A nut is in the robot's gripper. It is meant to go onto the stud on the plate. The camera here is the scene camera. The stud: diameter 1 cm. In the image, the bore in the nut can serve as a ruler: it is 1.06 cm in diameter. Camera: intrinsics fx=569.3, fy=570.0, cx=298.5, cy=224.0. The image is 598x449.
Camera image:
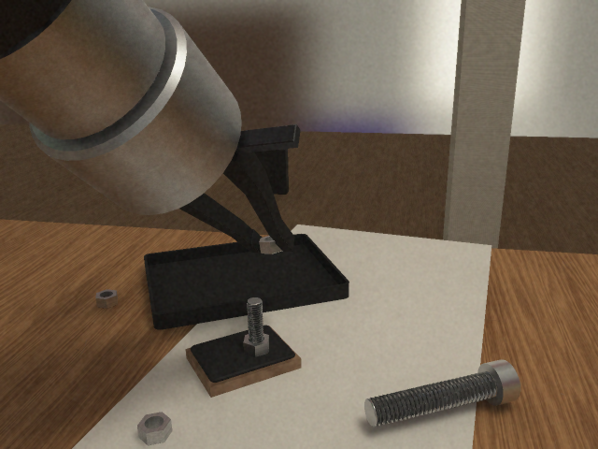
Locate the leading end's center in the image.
(273, 250)
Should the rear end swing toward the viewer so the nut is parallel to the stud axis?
yes
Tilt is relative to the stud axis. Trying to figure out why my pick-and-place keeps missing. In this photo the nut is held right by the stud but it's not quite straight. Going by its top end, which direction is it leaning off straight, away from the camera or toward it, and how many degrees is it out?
Away from the camera, 6°
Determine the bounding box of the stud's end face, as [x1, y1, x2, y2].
[246, 297, 261, 304]
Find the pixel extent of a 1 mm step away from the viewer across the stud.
0.7
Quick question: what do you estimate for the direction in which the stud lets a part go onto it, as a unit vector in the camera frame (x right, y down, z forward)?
[0.02, 0.94, 0.35]
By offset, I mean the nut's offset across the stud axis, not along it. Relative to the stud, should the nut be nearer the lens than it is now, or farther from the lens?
Nearer
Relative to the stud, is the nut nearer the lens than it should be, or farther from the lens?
Farther
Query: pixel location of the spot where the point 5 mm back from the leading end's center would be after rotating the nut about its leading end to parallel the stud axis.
(272, 243)
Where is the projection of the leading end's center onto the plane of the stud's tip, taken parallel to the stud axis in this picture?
(273, 274)
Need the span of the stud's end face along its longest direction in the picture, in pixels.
15
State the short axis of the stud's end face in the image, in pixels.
7
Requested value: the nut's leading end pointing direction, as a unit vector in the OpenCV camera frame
[0.15, 0.95, 0.26]
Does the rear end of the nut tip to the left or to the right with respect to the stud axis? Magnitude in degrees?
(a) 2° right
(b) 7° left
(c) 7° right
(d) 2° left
b
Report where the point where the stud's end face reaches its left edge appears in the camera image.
(246, 301)
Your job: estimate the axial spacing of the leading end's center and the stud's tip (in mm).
18.8
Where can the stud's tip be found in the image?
(254, 300)
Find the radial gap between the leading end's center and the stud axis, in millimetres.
40.3
